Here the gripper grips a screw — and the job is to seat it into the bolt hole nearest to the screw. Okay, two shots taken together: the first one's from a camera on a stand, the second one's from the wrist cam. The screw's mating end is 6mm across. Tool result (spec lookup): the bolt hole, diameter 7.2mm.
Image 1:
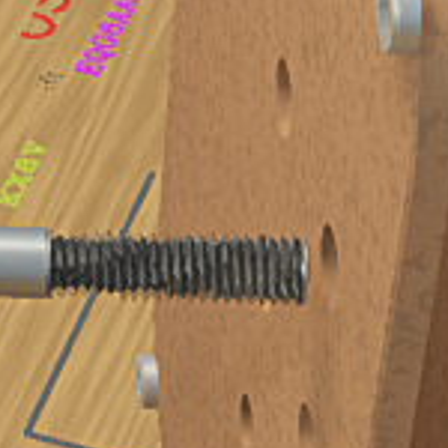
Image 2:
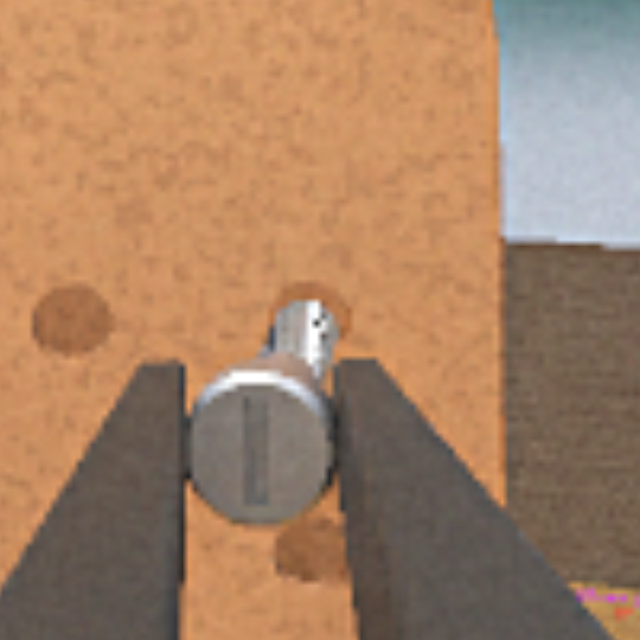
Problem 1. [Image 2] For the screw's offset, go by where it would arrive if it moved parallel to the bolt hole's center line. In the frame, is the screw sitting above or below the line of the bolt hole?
Below

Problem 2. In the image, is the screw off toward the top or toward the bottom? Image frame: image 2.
Bottom

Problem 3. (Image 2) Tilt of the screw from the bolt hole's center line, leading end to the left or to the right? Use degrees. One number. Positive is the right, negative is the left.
7.6

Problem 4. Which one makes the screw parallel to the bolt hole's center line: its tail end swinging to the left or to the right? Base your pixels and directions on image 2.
right

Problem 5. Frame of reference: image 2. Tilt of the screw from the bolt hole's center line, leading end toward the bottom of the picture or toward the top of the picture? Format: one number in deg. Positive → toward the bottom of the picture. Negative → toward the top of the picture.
0.1

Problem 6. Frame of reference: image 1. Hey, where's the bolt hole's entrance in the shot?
[329, 267]

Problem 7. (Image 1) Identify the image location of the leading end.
[305, 271]

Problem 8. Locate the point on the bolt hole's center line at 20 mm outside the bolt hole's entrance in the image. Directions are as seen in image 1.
[87, 283]

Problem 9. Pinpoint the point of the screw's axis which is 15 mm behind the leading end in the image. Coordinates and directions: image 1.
[123, 265]

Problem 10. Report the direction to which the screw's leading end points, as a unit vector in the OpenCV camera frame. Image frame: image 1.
[0.99, 0.04, 0.10]

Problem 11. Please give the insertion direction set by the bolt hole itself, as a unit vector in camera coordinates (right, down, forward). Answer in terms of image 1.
[0.98, -0.05, 0.19]

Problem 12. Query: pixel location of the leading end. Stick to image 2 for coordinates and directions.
[305, 331]

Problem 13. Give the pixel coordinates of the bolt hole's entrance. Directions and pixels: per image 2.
[309, 319]

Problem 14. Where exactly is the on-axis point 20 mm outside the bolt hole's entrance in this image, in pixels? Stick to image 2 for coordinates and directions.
[321, 372]

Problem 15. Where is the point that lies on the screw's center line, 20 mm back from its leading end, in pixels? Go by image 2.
[284, 384]

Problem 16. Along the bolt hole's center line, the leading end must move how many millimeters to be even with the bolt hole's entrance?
1.9 mm

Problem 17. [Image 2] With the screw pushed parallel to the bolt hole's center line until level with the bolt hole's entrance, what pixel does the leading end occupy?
[304, 326]

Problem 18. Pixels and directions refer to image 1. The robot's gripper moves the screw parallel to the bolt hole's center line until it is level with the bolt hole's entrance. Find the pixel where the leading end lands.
[328, 269]
